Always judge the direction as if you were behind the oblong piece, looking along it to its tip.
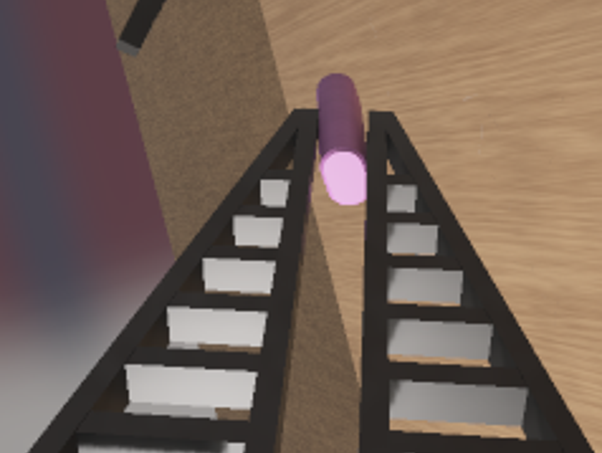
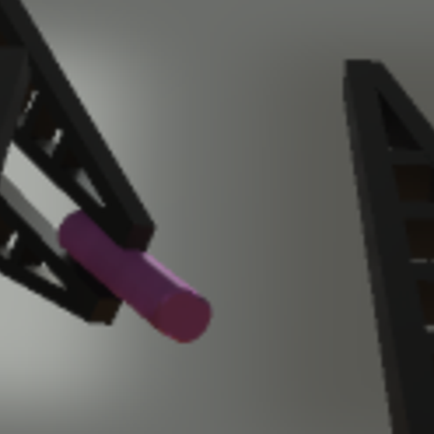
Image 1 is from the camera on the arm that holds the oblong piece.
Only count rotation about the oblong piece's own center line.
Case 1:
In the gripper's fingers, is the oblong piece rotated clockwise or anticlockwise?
Anticlockwise
